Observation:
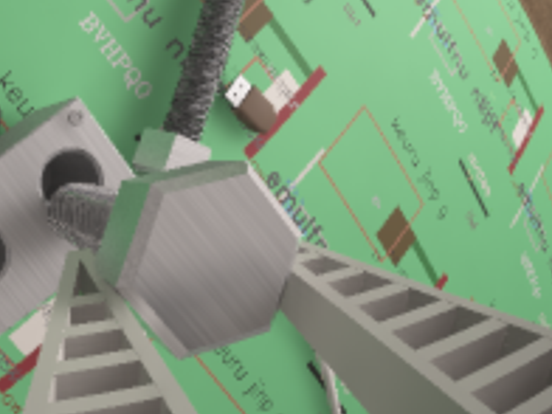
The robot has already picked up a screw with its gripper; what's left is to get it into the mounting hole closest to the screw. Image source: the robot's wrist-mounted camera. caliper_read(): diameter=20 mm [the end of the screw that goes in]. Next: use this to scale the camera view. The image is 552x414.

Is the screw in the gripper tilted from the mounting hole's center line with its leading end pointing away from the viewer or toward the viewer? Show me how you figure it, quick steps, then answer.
If it were straight, the screw would be seen about 17° from end-on
It's seen about 13° from end-on
Its back end leans 17 - 13 = 4° toward the viewer, so its leading end points away from the viewer
Final answer: away

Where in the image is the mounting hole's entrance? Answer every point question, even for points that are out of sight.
(71, 181)

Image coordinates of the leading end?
(74, 211)

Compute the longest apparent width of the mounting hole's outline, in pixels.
60 px

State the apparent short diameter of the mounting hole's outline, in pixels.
57 px

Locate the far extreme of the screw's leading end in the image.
(100, 215)

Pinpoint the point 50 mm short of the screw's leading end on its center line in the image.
(115, 226)

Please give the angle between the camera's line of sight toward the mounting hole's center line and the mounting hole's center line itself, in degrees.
17 deg

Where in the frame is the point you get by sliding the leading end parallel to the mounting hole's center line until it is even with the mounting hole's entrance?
(72, 211)
